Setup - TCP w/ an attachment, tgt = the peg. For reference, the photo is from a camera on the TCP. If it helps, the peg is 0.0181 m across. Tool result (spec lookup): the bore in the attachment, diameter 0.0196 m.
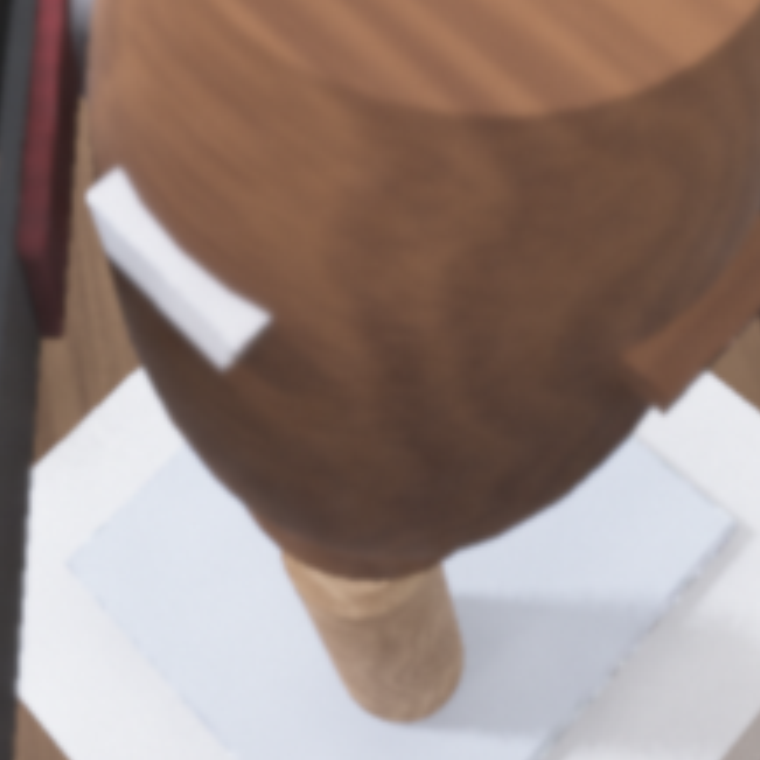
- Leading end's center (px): (365, 438)
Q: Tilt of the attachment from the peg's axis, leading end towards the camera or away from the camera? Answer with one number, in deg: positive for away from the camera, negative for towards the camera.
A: 4
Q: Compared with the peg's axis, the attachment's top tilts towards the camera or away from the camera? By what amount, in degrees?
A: 4° towards
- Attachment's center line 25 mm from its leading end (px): (382, 341)
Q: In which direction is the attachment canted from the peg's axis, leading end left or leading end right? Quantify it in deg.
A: 9° left
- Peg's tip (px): (353, 530)
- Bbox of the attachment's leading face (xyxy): [226, 307, 505, 582]
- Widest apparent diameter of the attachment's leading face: 284 px
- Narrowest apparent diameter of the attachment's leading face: 271 px
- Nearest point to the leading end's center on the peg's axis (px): (320, 441)
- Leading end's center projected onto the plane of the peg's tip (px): (393, 527)
